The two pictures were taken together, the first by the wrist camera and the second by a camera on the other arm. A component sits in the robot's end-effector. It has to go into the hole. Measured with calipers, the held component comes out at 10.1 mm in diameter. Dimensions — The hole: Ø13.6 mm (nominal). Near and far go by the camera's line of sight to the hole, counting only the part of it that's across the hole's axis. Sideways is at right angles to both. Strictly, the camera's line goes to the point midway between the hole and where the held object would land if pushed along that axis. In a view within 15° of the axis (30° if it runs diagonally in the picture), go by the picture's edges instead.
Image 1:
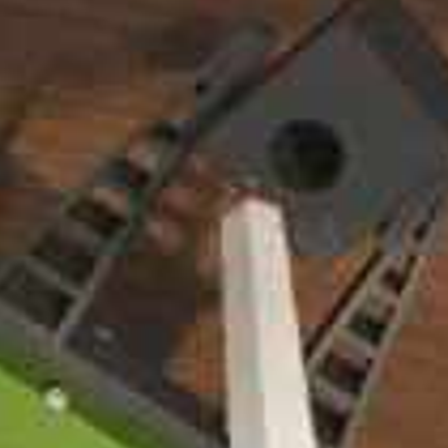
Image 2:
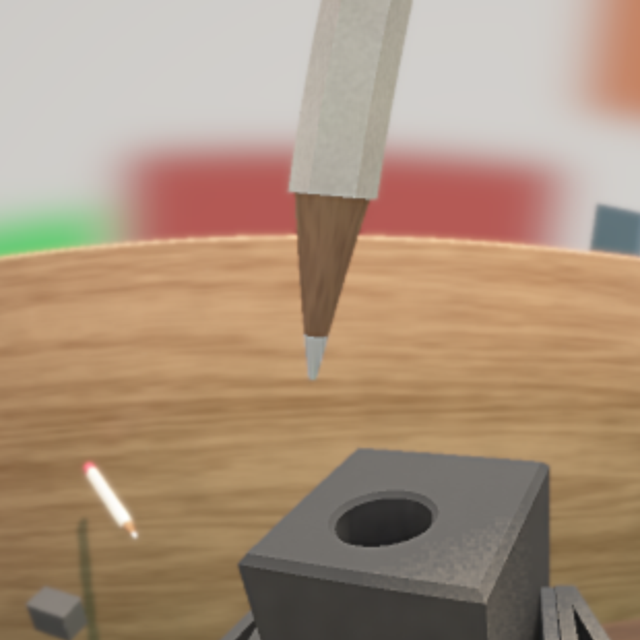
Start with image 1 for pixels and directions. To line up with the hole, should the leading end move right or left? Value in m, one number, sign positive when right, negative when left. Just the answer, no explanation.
0.0059

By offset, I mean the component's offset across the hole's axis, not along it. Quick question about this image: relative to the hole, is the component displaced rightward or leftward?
It's displaced leftward.

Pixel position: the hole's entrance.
[304, 158]

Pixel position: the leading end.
[249, 180]

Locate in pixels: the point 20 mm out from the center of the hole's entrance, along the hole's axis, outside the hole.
[287, 187]

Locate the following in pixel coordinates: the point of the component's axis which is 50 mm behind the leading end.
[260, 305]

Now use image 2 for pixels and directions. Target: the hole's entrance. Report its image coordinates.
[382, 516]

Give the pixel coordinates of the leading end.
[312, 378]

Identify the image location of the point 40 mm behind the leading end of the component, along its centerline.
[358, 42]

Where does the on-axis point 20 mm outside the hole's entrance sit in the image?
[364, 374]

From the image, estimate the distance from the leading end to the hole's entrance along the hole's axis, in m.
0.0207 m

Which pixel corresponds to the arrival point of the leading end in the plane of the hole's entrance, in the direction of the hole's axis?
[337, 527]

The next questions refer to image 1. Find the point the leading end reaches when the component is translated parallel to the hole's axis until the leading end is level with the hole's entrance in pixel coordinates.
[270, 151]

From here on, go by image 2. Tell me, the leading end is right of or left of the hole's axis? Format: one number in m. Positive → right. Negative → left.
-0.0063

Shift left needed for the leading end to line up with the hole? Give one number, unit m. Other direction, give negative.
-0.0063

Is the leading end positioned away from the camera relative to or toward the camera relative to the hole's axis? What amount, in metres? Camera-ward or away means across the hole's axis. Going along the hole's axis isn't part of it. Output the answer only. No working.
toward, 0.0008 m
